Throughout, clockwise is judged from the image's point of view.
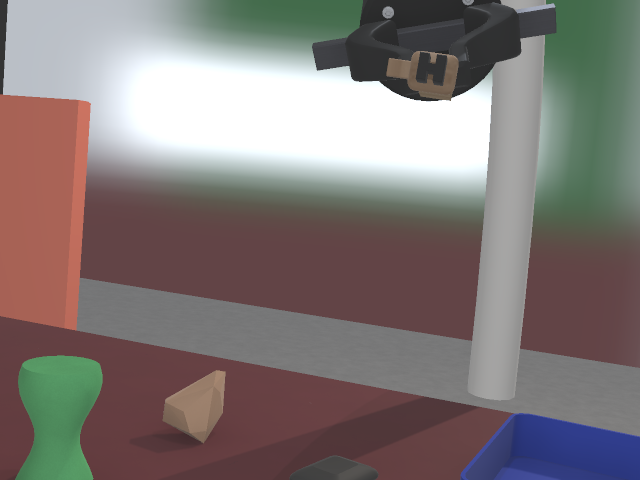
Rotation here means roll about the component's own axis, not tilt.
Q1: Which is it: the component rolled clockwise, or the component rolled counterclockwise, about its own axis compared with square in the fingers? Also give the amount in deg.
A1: clockwise, 16.9 deg
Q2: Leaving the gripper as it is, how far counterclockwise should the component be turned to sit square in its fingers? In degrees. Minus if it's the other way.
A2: 16.9
